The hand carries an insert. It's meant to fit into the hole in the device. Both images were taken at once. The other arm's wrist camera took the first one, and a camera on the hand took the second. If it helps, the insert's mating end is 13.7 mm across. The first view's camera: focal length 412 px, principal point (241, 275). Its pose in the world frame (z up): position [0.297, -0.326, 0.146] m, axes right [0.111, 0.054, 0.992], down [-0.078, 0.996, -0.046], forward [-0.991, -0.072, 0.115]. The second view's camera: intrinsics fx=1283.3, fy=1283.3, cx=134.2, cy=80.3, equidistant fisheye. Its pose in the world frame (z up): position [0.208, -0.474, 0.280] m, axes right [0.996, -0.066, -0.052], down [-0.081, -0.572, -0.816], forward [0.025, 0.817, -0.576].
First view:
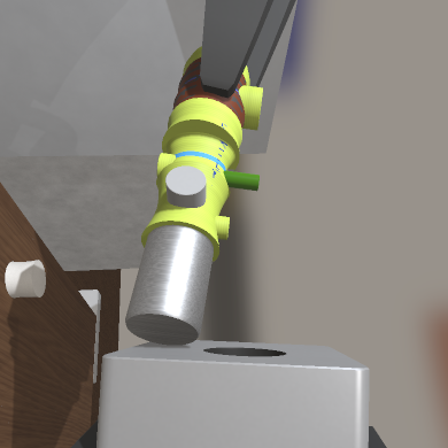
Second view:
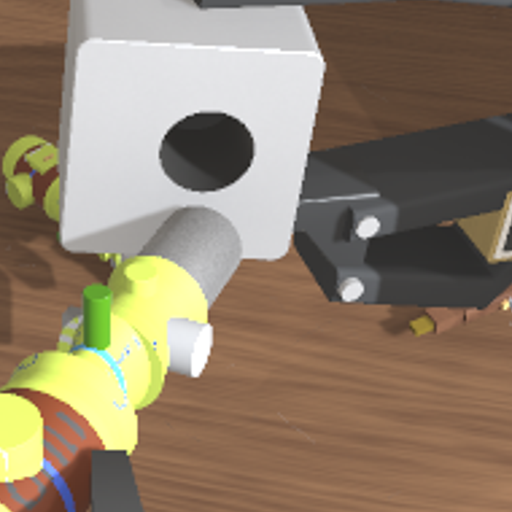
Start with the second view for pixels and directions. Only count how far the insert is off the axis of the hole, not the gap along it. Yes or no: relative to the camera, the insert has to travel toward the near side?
Yes

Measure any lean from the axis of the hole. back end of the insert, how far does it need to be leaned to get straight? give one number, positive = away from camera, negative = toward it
+11°

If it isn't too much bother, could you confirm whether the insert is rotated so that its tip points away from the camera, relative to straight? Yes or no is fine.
Yes

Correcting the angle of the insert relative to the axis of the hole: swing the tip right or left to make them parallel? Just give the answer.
Left

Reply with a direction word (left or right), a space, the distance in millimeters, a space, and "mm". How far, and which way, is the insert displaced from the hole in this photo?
left 3.2 mm

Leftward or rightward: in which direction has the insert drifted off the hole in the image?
Leftward

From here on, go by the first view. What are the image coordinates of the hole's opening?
(244, 351)

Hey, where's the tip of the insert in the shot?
(162, 330)

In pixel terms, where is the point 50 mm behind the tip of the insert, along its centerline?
(202, 145)

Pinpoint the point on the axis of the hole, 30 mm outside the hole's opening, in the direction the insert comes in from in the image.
(251, 188)

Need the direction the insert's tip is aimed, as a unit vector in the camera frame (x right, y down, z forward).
[-0.09, 0.84, -0.54]

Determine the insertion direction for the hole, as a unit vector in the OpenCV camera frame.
[-0.04, 1.00, -0.08]

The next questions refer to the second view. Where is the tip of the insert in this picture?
(203, 241)

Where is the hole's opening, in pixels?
(207, 152)

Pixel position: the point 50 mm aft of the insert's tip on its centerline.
(62, 423)

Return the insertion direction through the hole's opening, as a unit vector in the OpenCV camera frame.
[-0.06, -0.49, 0.87]

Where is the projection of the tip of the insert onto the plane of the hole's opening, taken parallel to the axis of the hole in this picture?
(201, 230)

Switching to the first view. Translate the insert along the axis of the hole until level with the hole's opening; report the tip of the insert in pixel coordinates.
(161, 348)

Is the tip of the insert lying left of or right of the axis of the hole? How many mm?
Left, 15.0 mm

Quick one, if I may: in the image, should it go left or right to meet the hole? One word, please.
right
